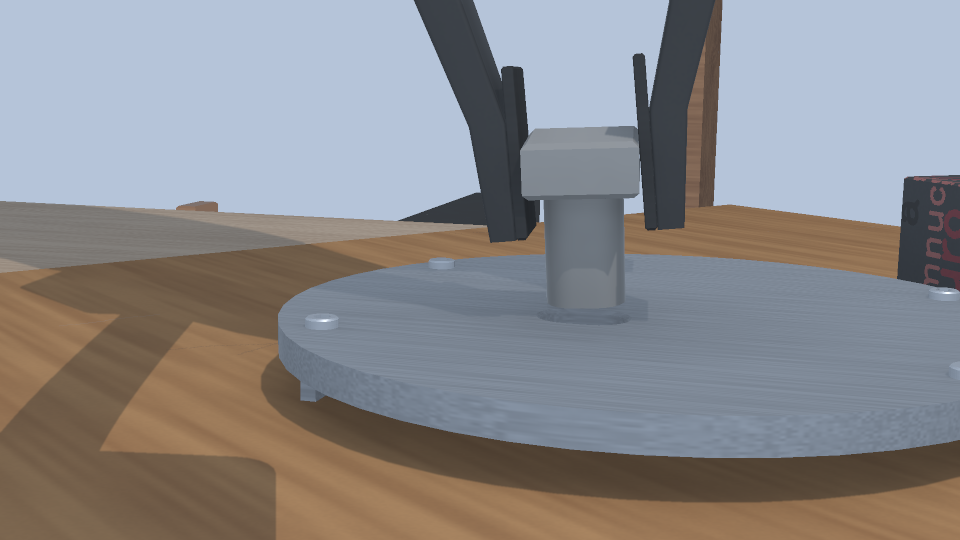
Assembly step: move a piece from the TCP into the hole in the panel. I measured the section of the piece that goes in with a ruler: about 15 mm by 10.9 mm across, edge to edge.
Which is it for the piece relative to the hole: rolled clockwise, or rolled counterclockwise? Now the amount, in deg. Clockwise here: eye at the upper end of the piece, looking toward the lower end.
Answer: Counterclockwise, 9 deg
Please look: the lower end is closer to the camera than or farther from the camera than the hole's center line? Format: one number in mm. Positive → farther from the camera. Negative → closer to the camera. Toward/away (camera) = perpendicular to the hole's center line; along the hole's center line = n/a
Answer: 1
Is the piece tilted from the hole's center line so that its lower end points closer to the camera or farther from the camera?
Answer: Farther
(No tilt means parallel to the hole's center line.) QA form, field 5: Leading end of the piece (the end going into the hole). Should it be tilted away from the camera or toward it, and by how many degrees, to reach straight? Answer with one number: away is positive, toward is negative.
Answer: -5°
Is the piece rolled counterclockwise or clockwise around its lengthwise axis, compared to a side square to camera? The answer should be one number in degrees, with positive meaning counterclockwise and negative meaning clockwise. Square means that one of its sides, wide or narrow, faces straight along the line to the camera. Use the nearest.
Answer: -3
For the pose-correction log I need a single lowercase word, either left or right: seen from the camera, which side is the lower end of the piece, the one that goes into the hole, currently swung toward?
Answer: right
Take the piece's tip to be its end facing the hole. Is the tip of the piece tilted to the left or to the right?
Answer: The tip is tilted to the right.
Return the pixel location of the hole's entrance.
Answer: [583, 316]
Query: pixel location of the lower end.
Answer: [586, 300]
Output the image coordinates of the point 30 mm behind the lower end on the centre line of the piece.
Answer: [581, 144]
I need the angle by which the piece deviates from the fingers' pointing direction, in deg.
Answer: 7 deg
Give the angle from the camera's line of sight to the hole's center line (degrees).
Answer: 78 deg
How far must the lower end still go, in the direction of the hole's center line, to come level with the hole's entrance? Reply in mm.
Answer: 3 mm
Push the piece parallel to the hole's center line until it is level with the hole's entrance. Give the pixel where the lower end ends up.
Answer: [585, 315]
